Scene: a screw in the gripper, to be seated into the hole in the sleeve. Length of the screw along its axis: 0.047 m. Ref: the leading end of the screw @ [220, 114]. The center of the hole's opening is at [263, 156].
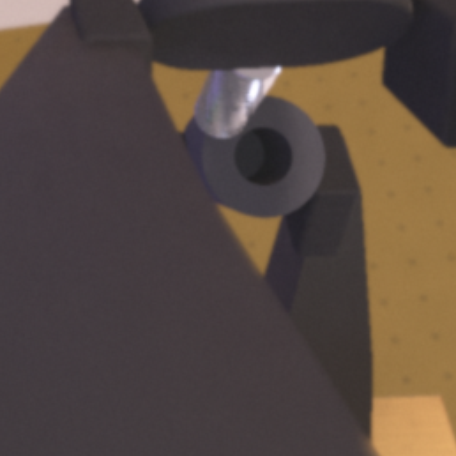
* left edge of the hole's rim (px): [234, 156]
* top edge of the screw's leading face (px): [218, 89]
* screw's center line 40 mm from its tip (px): [277, 6]
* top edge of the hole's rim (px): [262, 127]
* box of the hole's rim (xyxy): [234, 127, 292, 185]
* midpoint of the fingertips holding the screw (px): [257, 38]
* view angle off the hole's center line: 13 deg

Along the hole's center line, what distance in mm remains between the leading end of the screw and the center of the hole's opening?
Can't tell exactly from nearly end-on: roughly 0 to 10 mm. A side view would help.
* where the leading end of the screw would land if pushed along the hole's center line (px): [215, 114]

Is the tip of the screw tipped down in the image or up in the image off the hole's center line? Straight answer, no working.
down

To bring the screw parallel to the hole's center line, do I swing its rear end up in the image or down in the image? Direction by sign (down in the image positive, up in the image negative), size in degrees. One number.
+16

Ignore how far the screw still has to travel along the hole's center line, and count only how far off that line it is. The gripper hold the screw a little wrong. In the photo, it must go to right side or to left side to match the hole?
Right side

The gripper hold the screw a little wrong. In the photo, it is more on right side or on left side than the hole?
Left side

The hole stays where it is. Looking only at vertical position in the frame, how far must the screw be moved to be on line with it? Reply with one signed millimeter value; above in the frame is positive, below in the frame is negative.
-6.3 mm

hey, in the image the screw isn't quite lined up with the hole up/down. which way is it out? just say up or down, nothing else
up

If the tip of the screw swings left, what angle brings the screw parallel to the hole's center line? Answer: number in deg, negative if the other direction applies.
+1
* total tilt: 16 deg
